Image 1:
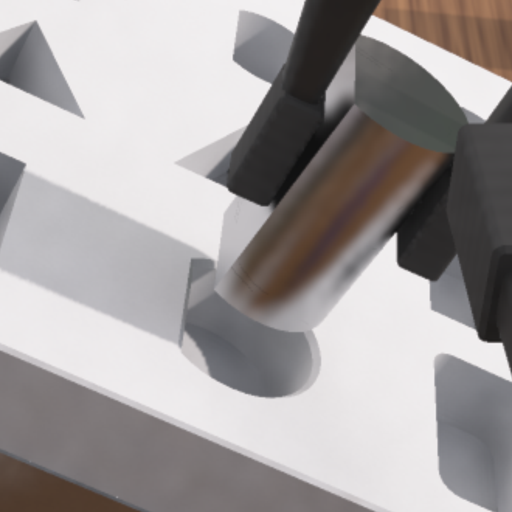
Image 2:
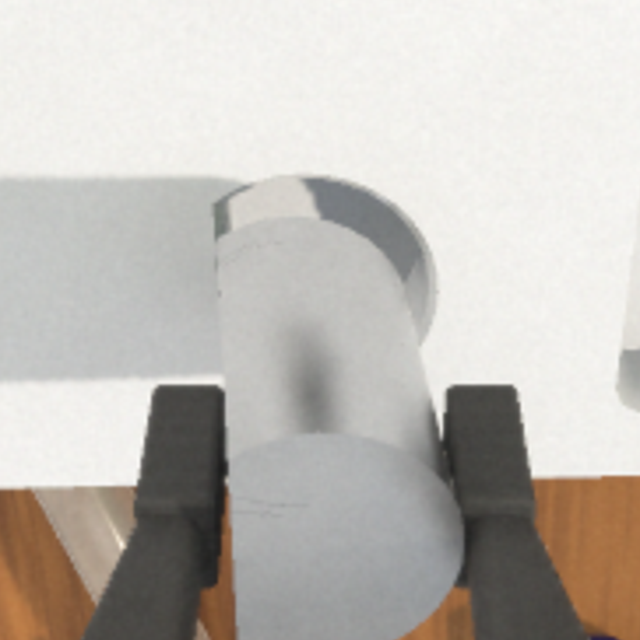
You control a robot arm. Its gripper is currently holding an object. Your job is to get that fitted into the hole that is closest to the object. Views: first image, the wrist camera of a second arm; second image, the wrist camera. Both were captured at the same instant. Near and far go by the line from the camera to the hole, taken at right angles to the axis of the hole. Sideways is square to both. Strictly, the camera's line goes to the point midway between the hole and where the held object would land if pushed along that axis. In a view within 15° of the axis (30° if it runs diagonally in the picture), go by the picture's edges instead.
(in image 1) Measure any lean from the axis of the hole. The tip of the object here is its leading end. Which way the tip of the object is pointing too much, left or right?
It points too much to the left.
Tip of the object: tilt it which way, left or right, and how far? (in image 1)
3° to the right
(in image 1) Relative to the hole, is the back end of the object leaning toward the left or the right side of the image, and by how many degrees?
Toward the right side, 3 degrees
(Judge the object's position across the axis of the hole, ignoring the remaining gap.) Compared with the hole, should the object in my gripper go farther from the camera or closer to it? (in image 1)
It should go closer to the camera.
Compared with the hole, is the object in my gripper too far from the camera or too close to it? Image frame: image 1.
It's too far from the camera.
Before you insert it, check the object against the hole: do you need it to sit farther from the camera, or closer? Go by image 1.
Closer
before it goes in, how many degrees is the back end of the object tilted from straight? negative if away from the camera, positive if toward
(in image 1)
-2°
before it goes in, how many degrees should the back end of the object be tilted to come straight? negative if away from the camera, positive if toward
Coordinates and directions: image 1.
+2°
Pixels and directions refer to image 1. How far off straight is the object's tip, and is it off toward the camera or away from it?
2°, toward the camera
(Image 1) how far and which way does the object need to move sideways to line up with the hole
2.1 mm right
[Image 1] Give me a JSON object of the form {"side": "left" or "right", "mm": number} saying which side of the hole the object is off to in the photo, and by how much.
{"side": "left", "mm": 2.1}
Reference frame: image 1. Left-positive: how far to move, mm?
-2.1 mm
